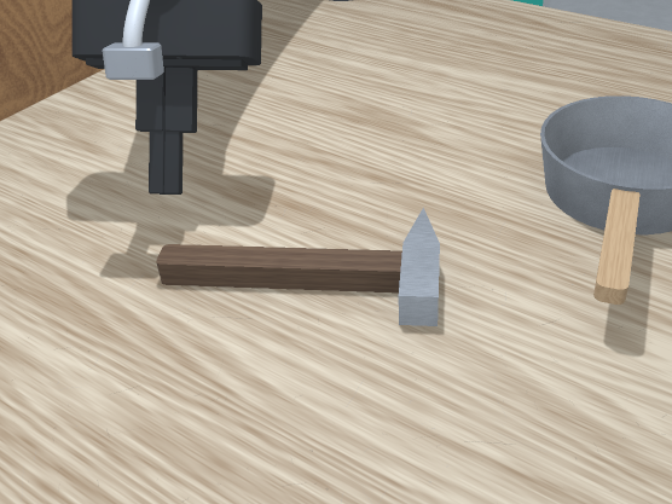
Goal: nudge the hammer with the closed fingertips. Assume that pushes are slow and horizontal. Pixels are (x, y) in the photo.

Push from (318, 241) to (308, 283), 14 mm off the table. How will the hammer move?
It slides, and turns counterclockwise by about 25° (seen from above).
